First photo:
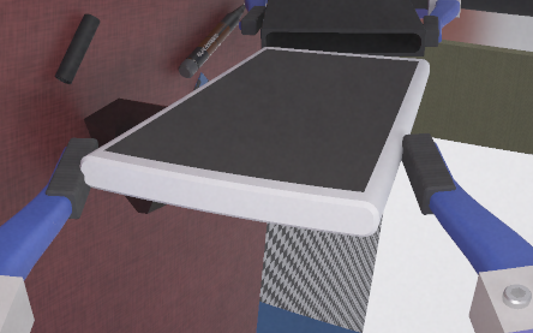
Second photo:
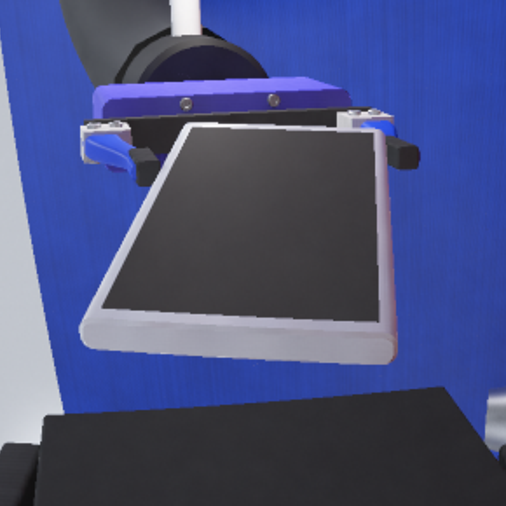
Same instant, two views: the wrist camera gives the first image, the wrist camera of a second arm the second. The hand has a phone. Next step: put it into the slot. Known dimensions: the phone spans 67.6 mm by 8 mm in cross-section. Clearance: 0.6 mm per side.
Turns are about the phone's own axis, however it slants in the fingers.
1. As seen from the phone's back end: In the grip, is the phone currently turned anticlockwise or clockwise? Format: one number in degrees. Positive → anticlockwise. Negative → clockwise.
-1.9
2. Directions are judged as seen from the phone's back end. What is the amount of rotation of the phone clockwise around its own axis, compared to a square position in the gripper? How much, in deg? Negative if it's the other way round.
1.9
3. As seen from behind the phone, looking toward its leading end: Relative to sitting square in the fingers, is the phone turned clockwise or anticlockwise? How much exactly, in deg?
1.9 degrees clockwise
